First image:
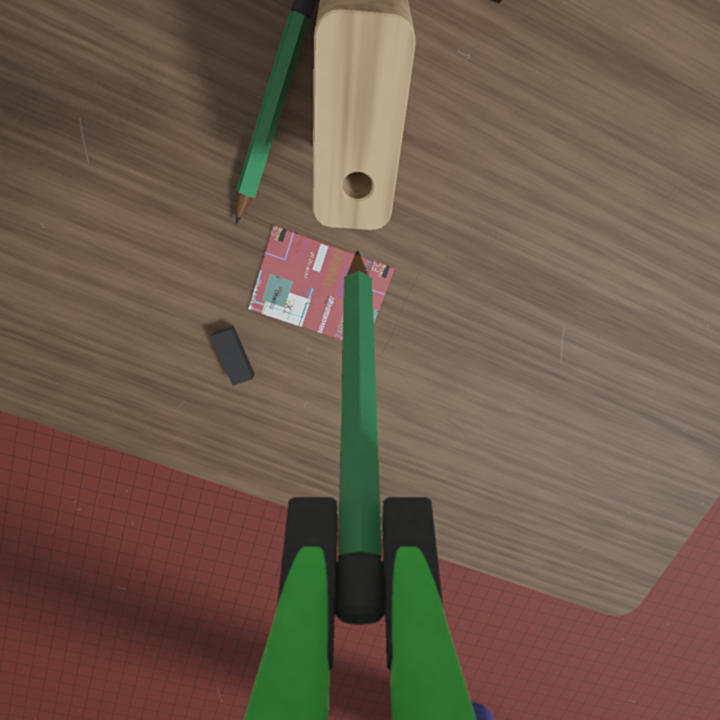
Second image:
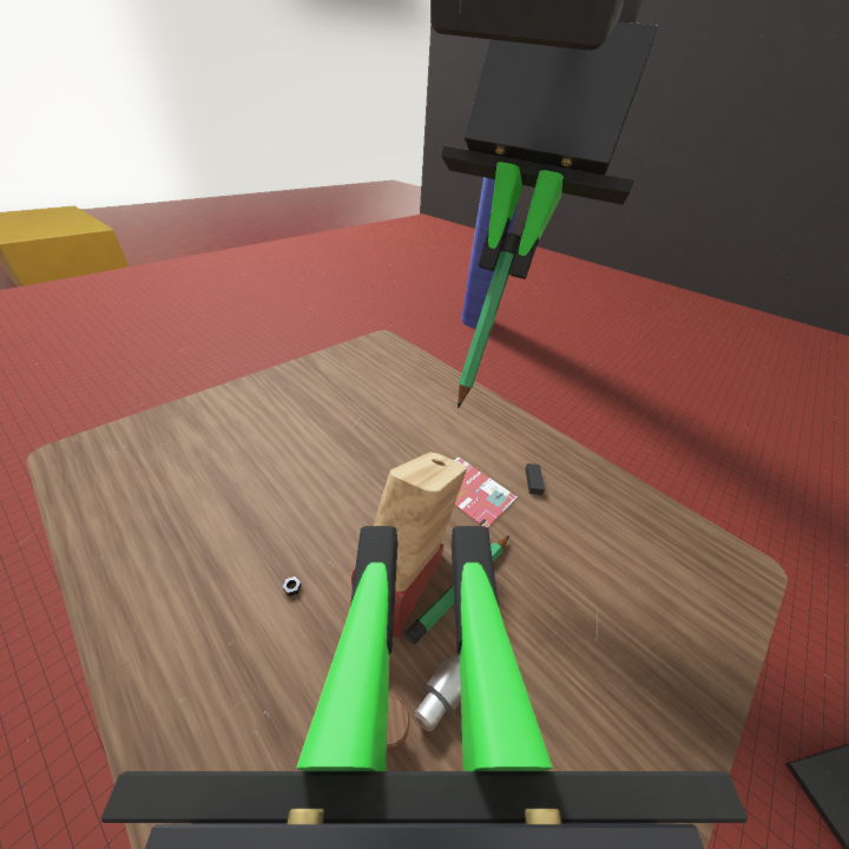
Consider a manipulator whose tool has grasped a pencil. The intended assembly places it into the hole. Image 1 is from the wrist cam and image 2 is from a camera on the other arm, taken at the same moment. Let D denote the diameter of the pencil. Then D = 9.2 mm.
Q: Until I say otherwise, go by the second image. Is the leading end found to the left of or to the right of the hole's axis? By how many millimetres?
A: 0.1 mm left
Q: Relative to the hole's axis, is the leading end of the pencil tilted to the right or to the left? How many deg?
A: 0 deg
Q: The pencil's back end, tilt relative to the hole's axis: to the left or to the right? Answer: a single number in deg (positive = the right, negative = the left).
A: 0
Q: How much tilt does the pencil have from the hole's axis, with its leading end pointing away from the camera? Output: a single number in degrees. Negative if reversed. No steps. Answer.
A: 0
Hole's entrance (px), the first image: x=357, y=186
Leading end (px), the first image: x=357, y=251
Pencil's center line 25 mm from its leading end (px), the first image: x=357, y=308
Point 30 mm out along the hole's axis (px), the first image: x=357, y=238
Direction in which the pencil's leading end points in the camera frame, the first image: [-0.01, -0.76, 0.65]
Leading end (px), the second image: x=458, y=408
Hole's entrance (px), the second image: x=440, y=462
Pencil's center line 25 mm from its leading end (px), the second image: x=470, y=369
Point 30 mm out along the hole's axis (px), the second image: x=454, y=418
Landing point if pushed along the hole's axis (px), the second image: x=440, y=462
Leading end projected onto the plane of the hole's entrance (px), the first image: x=357, y=186
